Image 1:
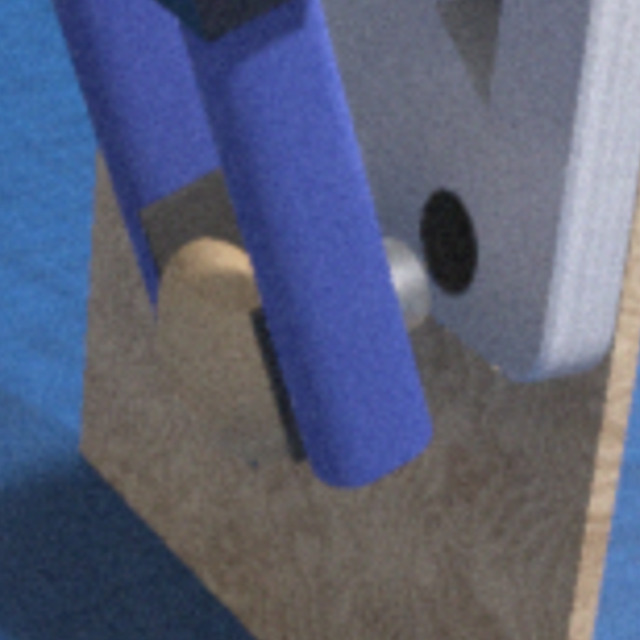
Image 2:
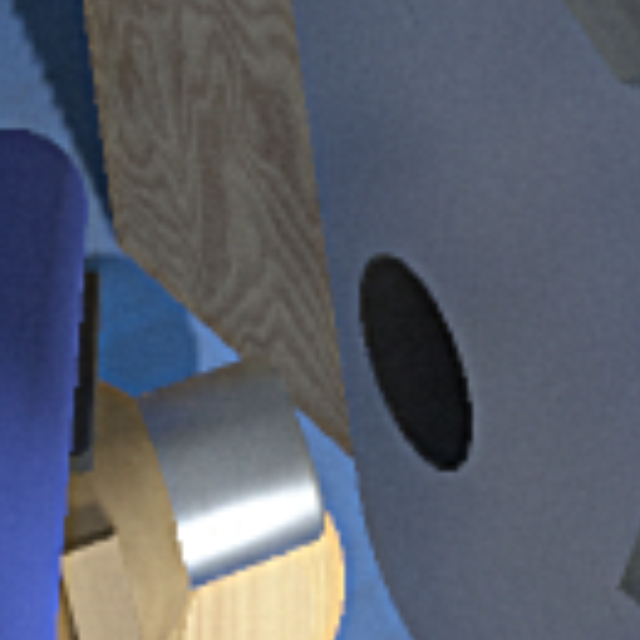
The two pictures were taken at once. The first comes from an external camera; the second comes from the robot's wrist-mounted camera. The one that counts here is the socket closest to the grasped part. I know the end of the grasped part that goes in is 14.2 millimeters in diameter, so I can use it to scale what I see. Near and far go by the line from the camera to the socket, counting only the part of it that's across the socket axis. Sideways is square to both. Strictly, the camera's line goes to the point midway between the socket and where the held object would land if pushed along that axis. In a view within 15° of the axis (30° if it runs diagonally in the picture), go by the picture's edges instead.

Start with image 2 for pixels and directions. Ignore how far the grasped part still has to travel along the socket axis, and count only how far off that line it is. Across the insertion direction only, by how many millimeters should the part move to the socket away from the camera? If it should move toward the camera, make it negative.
-4.5 mm

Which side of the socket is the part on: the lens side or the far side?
the far side

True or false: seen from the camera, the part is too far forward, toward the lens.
False

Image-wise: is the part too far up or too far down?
Too far down

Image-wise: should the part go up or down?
Up

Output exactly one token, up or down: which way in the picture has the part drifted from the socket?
down

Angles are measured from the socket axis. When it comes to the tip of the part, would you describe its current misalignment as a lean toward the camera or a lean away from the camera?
Toward
